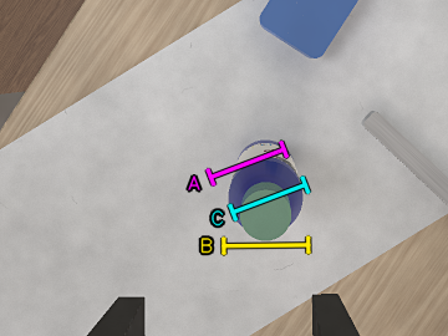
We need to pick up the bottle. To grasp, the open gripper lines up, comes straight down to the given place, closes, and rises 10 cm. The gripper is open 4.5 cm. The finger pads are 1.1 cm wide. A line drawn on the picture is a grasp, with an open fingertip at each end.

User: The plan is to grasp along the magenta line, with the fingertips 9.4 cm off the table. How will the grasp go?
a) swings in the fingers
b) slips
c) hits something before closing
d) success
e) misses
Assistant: e
